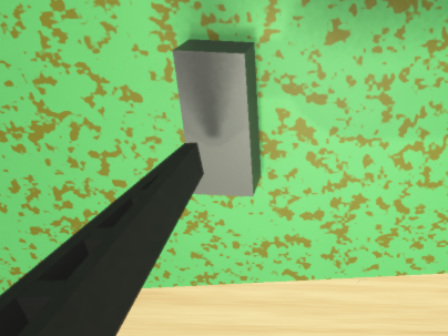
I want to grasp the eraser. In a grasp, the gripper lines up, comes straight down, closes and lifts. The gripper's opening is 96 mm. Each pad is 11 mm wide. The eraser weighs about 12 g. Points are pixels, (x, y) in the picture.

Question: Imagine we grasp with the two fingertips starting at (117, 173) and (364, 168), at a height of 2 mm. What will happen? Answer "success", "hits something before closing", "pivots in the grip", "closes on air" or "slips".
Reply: success
